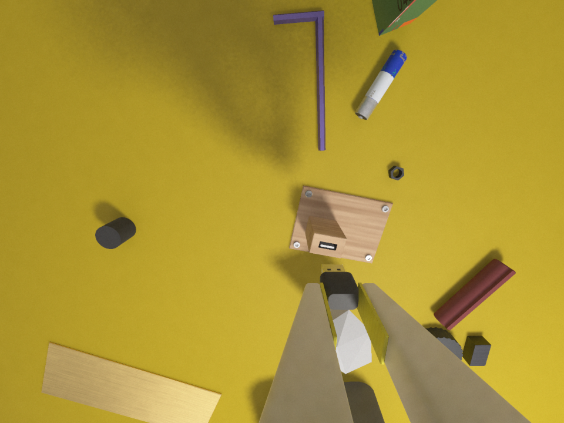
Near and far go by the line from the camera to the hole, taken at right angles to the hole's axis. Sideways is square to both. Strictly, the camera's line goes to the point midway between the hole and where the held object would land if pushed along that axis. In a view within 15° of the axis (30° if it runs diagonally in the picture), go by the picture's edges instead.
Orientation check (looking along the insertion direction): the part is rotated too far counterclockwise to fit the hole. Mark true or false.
True

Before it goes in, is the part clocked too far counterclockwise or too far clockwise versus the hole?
counterclockwise

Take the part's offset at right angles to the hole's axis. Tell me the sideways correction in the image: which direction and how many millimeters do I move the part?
Right, 2 mm

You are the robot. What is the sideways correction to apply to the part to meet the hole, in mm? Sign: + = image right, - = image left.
+2 mm

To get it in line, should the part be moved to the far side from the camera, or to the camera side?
To the far side from the camera, 2 mm.

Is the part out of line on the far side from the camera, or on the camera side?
On the camera side, 2 mm.
